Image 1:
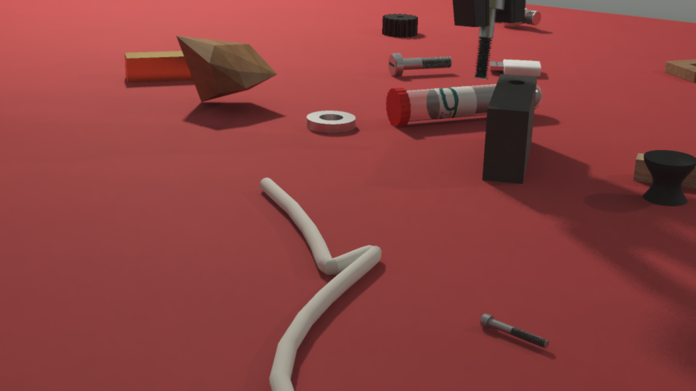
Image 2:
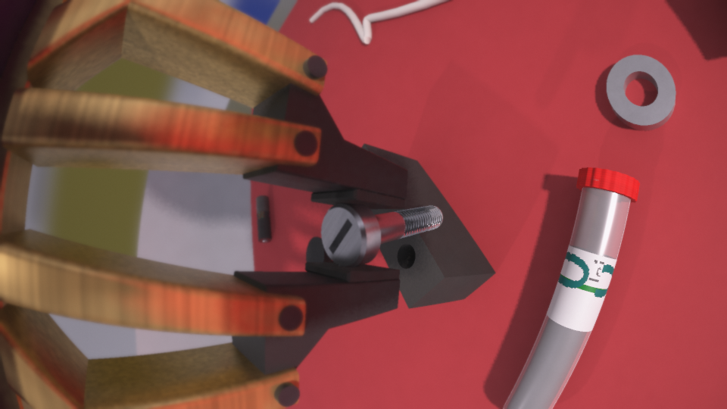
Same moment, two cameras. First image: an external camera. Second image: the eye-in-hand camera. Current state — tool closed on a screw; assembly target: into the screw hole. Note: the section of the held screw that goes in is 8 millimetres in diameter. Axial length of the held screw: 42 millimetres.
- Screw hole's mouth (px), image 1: (516, 82)
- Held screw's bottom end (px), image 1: (480, 78)
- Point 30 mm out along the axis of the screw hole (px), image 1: (521, 24)
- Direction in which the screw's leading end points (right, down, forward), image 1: [-0.11, 0.99, 0.10]
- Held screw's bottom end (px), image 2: (433, 217)
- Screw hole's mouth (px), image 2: (406, 256)
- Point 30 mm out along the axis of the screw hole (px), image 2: (335, 253)
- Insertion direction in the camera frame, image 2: [0.79, 0.13, 0.60]
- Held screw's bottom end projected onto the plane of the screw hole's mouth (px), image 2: (435, 217)
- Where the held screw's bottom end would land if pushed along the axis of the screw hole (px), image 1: (480, 80)
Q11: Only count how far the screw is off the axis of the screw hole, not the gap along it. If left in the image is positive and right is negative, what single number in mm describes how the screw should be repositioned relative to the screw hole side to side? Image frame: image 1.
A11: -18.4 mm
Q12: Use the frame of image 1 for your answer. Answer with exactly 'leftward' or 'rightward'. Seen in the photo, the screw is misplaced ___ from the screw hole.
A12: leftward
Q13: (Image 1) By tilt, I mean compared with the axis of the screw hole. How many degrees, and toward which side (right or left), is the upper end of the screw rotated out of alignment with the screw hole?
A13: 2.7° to the right
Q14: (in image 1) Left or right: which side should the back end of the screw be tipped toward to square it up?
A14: Left
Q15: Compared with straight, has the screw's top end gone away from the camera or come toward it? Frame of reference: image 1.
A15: Away
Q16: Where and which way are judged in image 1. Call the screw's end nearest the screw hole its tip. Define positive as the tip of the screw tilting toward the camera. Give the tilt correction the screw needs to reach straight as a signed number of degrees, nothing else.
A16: -14.7
